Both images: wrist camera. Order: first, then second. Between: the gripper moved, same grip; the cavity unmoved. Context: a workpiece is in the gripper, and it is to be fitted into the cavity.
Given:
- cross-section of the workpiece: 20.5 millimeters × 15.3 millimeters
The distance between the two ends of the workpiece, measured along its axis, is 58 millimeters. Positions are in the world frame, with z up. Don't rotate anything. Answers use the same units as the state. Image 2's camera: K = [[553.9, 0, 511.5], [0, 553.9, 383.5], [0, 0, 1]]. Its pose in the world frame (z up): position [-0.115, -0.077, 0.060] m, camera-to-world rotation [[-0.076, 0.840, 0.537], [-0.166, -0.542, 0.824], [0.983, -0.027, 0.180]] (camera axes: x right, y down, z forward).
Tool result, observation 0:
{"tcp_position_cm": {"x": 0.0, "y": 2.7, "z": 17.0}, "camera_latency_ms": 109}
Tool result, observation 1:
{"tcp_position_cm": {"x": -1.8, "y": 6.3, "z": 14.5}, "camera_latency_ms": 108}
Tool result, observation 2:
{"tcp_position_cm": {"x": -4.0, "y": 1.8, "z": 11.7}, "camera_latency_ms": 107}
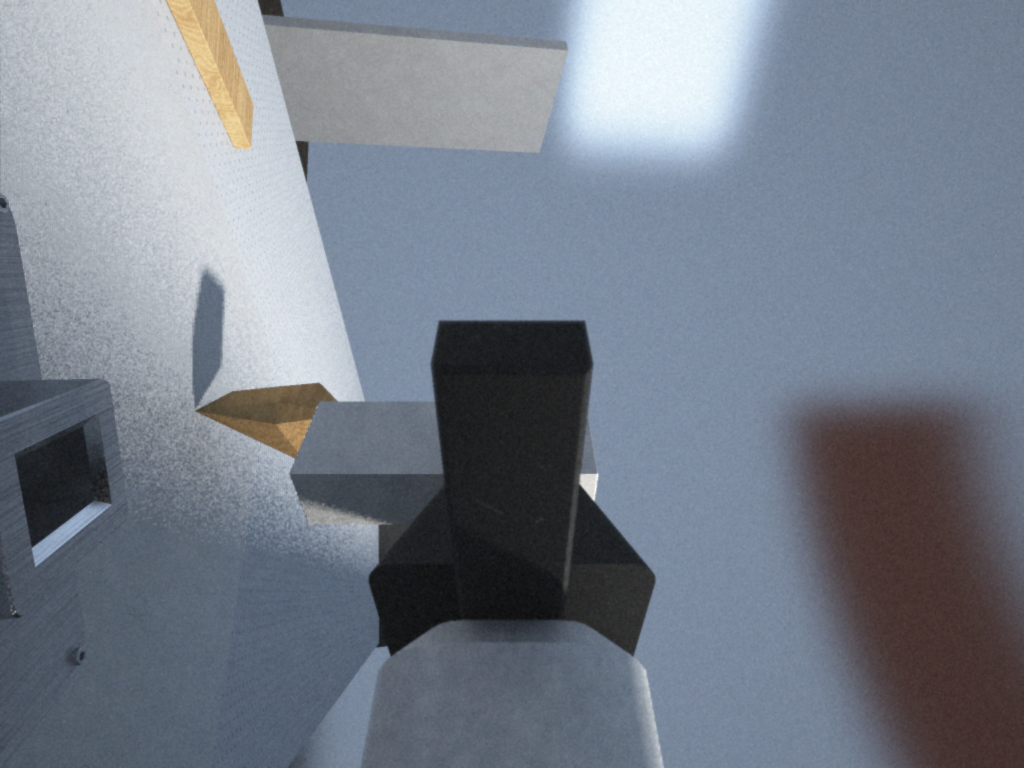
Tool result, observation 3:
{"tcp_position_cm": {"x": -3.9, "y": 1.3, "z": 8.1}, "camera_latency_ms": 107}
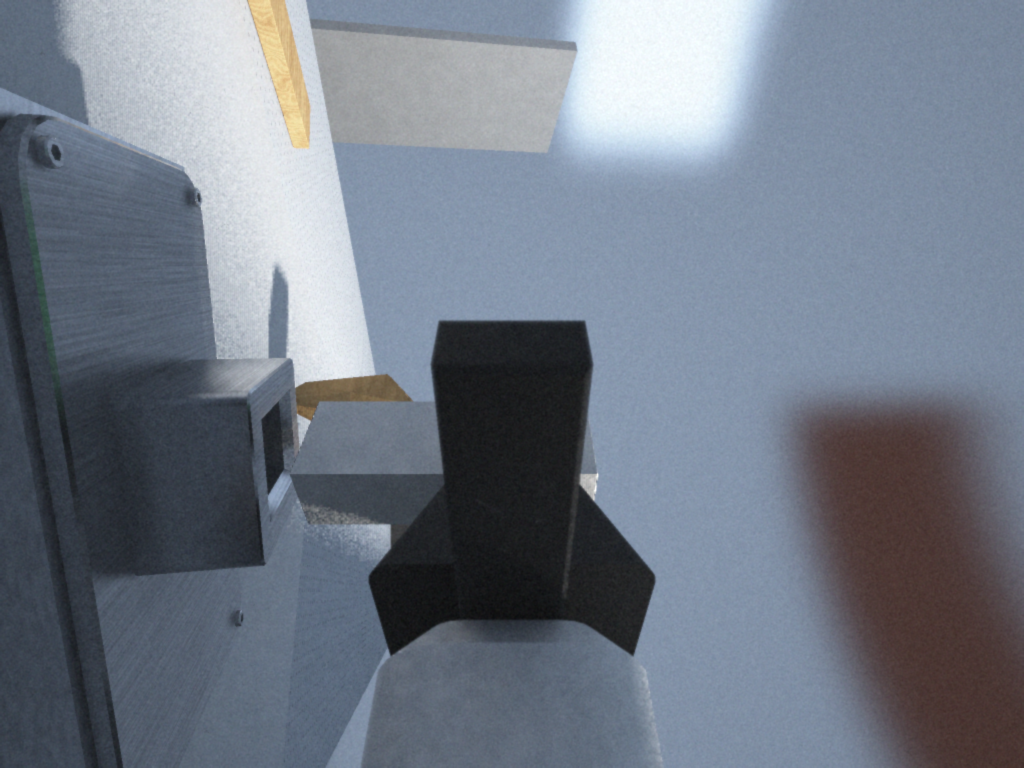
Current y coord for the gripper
1.3 cm

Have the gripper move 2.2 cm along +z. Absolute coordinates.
{"x": -3.9, "y": 1.3, "z": 10.3}
